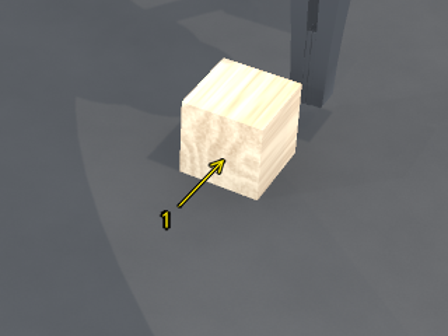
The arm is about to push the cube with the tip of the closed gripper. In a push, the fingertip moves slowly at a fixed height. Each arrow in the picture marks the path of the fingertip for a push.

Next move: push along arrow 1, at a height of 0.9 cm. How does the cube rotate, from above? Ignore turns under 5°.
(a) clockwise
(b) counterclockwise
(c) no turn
c
